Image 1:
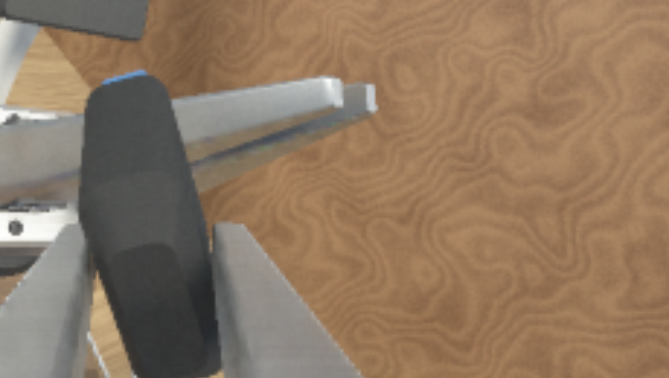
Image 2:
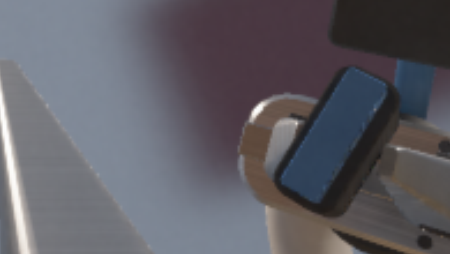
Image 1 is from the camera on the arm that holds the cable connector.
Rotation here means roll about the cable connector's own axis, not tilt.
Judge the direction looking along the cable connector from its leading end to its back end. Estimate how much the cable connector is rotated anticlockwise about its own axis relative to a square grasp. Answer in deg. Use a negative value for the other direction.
-15.6

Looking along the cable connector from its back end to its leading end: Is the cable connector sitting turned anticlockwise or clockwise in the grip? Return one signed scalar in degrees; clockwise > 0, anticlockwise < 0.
-15.6

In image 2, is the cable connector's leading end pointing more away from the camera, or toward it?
toward

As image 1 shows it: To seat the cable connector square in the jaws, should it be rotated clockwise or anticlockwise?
clockwise
